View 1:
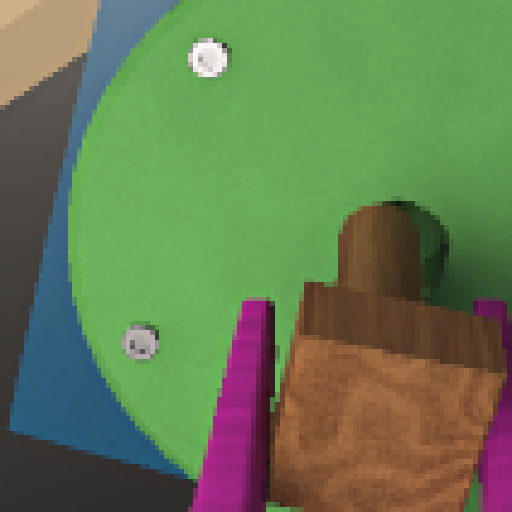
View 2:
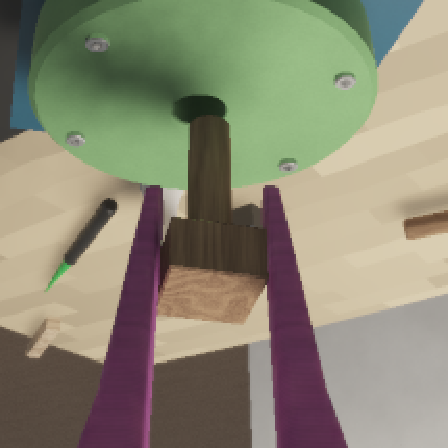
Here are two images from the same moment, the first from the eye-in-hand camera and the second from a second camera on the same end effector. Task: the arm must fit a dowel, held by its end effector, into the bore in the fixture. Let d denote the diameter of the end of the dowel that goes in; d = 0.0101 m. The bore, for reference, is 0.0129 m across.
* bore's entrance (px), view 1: (398, 250)
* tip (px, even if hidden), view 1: (379, 236)
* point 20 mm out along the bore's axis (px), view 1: (397, 301)
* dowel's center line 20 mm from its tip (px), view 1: (379, 311)
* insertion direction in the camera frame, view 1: [0.02, -0.28, 0.96]
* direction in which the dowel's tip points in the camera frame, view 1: [0.00, -0.43, 0.90]
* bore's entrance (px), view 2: (199, 111)
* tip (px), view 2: (209, 125)
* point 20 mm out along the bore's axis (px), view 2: (200, 183)
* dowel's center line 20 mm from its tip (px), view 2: (209, 191)
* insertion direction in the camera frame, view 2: [-0.02, -0.85, 0.53]
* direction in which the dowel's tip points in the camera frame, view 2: [0.00, -0.76, 0.65]
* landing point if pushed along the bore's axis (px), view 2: (209, 117)
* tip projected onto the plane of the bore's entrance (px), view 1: (379, 230)
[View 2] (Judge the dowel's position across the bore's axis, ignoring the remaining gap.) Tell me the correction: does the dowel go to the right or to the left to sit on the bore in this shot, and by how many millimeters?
To the left, 2.4 millimeters
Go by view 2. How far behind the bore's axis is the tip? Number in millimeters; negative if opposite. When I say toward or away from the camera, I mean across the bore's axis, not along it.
2.7
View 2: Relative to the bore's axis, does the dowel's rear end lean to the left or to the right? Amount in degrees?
1 degree left
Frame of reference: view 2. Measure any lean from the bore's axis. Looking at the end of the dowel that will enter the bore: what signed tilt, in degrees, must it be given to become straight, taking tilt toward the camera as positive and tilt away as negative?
9°
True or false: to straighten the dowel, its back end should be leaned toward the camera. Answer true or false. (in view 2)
false
